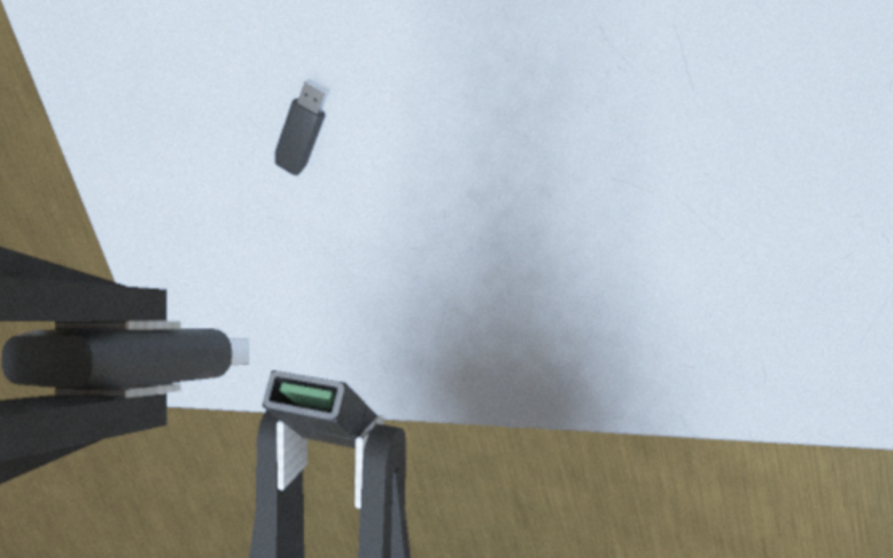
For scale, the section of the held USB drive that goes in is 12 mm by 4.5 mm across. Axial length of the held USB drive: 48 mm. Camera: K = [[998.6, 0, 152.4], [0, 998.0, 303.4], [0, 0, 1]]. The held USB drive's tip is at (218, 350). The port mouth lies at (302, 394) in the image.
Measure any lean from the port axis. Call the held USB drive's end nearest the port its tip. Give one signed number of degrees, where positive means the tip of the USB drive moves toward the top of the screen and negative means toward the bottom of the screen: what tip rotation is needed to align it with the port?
-19.0
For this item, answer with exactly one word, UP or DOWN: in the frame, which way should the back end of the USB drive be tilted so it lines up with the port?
UP
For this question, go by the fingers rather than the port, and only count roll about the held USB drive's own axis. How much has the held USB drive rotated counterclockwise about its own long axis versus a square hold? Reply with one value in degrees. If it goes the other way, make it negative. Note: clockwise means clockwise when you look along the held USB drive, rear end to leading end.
0.0
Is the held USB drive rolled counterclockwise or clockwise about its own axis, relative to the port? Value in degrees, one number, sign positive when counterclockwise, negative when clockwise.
7.6
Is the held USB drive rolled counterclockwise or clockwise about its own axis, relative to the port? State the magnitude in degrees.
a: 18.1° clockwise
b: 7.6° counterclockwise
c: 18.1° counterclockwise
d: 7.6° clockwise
b
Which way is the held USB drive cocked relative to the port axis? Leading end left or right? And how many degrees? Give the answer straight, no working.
Right, 6.4°
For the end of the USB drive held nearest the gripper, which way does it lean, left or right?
left
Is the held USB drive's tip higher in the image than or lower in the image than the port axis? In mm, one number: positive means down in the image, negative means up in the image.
-3.6
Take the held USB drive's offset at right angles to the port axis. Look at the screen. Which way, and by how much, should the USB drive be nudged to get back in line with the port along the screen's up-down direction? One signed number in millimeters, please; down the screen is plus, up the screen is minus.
+3.6 mm
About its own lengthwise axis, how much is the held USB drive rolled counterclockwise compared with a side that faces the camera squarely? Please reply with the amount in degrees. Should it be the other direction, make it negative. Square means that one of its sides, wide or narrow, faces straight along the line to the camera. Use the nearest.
-3.9
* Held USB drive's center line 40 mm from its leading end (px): (82, 358)
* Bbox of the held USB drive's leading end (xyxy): [187, 337, 250, 364]
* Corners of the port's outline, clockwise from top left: (274, 375), (338, 387), (332, 414), (267, 401)
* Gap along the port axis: 18.9 mm
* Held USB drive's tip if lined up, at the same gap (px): (266, 362)
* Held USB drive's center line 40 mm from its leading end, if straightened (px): (104, 258)
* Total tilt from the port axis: 20.2°
